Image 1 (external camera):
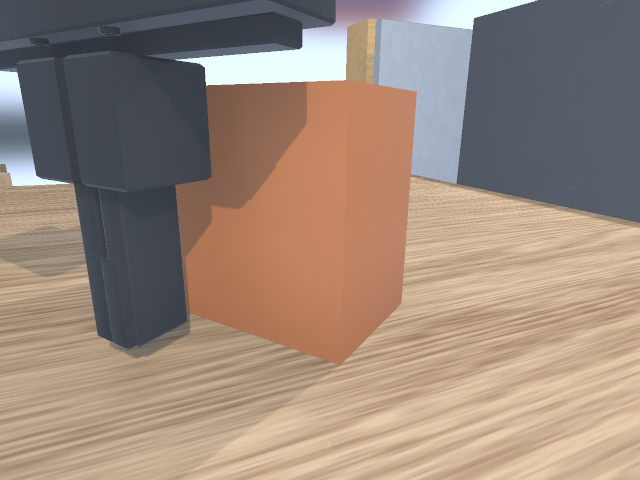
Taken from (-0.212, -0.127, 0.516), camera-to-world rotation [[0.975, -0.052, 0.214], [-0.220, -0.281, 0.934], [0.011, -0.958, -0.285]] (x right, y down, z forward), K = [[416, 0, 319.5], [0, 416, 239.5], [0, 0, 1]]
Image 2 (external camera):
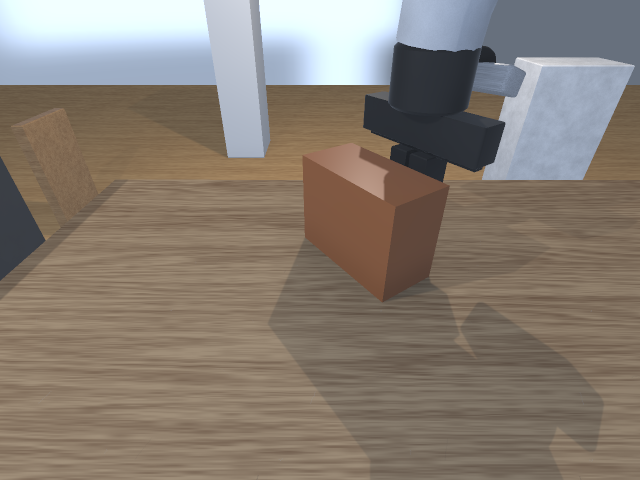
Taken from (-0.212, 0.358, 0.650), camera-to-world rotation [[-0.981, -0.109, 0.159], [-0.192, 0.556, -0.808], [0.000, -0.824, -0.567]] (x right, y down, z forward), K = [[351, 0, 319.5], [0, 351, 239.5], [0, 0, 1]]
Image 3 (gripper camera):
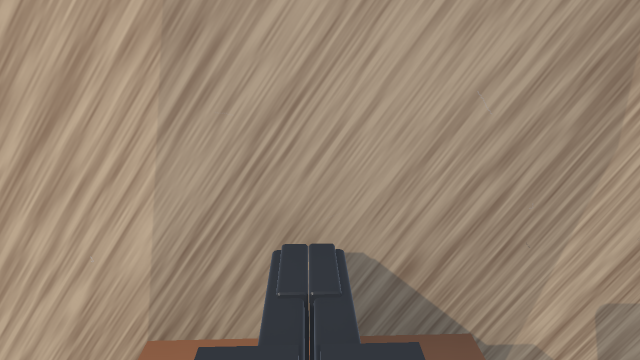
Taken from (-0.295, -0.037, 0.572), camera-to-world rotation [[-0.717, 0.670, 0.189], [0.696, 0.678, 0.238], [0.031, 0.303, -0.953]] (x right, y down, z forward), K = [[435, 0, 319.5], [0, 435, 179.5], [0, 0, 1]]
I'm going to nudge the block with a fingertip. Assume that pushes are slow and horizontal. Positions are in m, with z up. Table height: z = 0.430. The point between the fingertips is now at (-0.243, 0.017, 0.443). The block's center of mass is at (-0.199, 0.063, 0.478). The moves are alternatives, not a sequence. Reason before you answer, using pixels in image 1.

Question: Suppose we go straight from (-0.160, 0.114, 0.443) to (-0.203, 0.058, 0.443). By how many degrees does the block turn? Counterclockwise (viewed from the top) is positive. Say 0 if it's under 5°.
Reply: Center of mass: (255, 200)
Path: (313, 238) to (249, 276)
The line of the push goes through the center of mass.
That leaves almost no lever to turn it.
Answer: 0

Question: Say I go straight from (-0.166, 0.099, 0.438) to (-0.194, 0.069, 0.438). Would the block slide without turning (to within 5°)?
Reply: Center of mass: (255, 200)
Path: (309, 254) to (267, 275)
The line of the push goes through the center of mass.
That leaves almost no lever to turn it.
Answer: Yes.

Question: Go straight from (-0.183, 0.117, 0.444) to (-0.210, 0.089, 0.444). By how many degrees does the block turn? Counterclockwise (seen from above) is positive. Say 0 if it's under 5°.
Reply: Center of mass: (255, 200)
Path: (277, 237) to (233, 254)
Looking along the push, its line passes 0.026 m right of the center of mass.
Pushing on the right turns it counterclockwise.
Answer: 8

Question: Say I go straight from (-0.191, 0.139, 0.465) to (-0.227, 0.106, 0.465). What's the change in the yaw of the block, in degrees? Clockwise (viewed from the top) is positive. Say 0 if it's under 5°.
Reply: Center of mass: (255, 200)
Path: (260, 197) to (199, 210)
Looking along the push, its line passes 0.050 m right of the center of mass.
Pushing on the right turns it counterclockwise.
Answer: -24

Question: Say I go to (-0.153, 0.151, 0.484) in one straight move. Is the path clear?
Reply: Path of the gripper's tip: (143, 327) to (313, 165)
Height above the table: 0.013 m to 0.054 m
After 0.021 m, a finger hits the block at (201, 138).
Answer: No.
